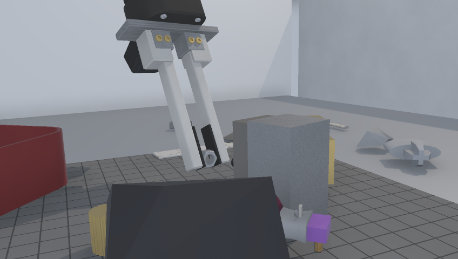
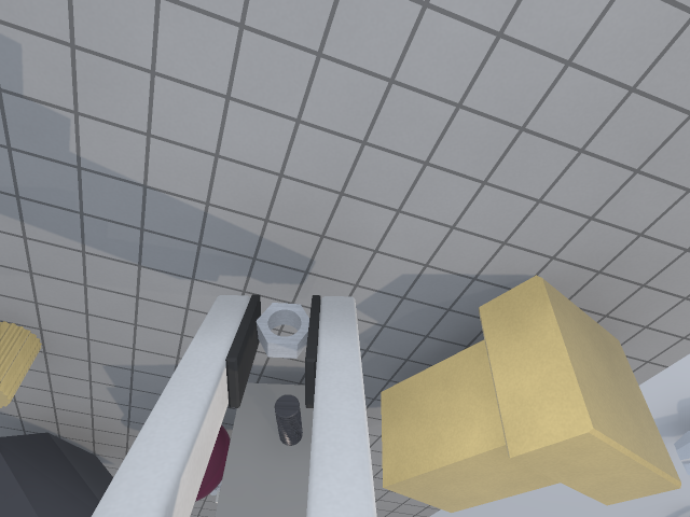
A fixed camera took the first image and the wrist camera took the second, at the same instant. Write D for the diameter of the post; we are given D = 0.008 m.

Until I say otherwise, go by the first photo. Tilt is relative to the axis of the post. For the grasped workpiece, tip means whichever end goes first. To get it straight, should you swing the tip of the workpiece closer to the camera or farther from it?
farther

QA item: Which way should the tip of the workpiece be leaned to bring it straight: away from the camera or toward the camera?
The tip should be leaned 4° away from the camera.

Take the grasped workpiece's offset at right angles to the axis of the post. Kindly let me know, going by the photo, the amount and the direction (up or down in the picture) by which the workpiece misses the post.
Down, 3.3 mm

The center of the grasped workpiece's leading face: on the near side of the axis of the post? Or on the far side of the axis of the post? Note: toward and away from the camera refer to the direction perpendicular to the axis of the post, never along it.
Far side
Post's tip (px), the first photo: (234, 161)
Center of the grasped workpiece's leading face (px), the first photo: (209, 159)
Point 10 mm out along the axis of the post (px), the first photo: (225, 159)
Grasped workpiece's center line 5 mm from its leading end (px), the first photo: (206, 158)
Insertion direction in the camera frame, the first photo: [0.67, 0.13, -0.73]
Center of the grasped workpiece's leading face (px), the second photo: (284, 337)
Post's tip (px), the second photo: (287, 405)
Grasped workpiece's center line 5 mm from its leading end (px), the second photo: (284, 326)
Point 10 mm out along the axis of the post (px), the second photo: (284, 389)
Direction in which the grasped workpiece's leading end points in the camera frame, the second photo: [-0.11, 0.69, 0.72]
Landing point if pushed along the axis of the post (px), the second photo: (291, 393)
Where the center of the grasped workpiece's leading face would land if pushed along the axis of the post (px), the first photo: (235, 166)
